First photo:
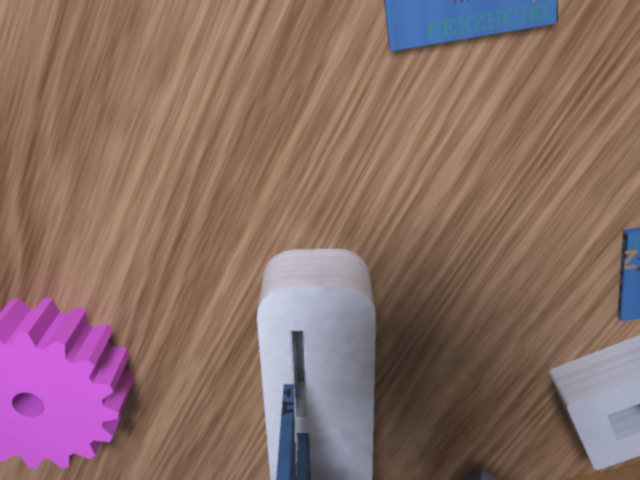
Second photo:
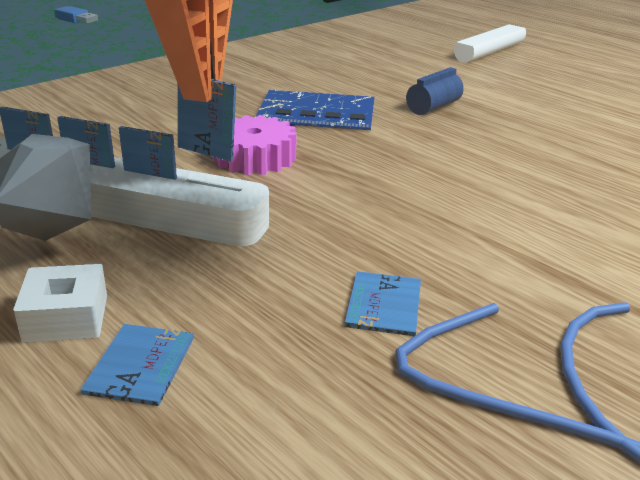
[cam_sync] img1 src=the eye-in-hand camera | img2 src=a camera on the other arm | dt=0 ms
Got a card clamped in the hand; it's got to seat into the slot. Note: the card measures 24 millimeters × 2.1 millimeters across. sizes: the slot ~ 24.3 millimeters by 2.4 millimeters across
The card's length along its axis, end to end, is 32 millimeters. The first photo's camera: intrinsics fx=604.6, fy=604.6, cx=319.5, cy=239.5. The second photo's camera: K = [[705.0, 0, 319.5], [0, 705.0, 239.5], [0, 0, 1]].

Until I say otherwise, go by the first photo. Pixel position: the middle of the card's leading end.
(290, 431)

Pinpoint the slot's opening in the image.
(299, 376)

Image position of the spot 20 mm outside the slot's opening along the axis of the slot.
(296, 444)

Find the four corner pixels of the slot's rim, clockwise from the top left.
(291, 332), (302, 331), (306, 418), (296, 418)

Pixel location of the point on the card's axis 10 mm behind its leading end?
(288, 466)

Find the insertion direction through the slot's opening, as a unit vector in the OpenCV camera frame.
[0.00, -0.45, 0.89]

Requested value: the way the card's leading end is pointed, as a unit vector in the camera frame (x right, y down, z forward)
[-0.01, -0.38, 0.93]

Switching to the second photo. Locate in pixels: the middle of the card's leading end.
(205, 153)

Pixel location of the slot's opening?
(213, 184)

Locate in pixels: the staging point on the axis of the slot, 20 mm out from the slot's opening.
(211, 139)

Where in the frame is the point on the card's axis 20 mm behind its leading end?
(206, 107)

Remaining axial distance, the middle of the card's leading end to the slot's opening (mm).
12.6 mm

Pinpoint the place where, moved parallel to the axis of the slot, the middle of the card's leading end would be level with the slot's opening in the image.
(206, 181)

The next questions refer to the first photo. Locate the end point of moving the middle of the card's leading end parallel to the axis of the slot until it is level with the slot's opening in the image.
(292, 391)

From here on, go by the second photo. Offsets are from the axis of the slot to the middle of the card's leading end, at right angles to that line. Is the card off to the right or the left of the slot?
It's off to the left.

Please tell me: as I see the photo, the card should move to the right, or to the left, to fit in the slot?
To the right

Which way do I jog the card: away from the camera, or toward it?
toward

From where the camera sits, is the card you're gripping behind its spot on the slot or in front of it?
Behind

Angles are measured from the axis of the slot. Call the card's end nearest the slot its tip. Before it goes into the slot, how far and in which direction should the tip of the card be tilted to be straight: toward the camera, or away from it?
3° toward the camera

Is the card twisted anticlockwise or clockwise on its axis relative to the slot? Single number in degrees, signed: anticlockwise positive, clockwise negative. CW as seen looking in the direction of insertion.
-1

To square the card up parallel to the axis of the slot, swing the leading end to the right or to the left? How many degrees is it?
Right, 4°

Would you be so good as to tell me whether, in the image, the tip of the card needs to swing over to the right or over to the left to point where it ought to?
It needs to swing 4° over to the right.

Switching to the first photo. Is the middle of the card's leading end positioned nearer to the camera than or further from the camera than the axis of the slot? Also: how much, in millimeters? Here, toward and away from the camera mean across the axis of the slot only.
Further, 4.1 mm
